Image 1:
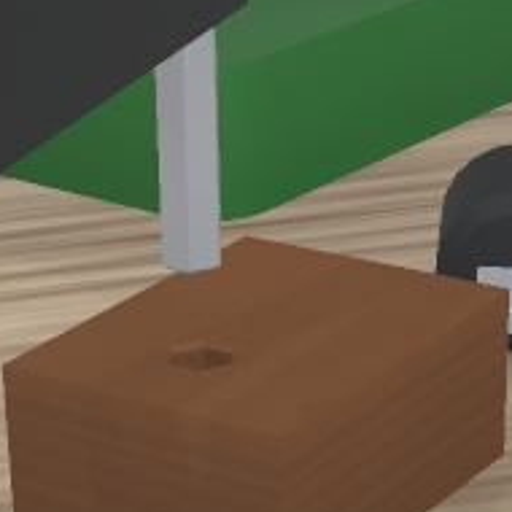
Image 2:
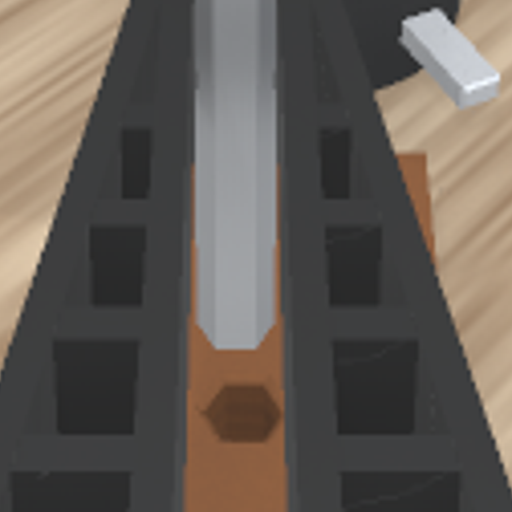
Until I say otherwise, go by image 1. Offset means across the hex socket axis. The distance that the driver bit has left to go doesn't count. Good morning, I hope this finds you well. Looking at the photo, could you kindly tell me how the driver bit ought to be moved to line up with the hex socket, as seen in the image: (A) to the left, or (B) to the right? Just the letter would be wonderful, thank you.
B

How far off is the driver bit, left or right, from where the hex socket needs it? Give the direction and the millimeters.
0.7 mm left

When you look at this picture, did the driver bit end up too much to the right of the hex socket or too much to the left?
left
